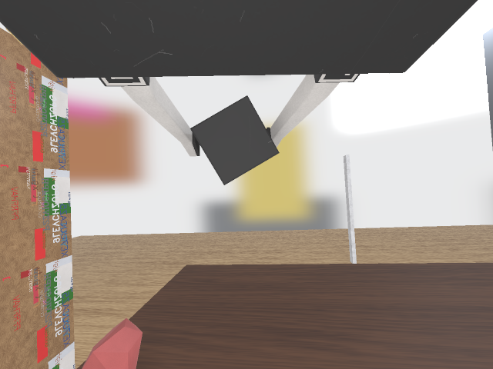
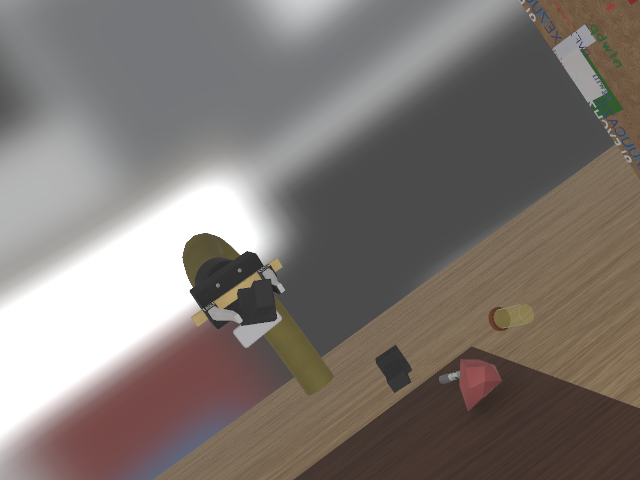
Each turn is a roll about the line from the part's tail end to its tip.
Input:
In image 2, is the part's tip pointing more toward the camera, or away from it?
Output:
toward
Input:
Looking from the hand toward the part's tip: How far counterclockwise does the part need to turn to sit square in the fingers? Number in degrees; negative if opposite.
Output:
-28
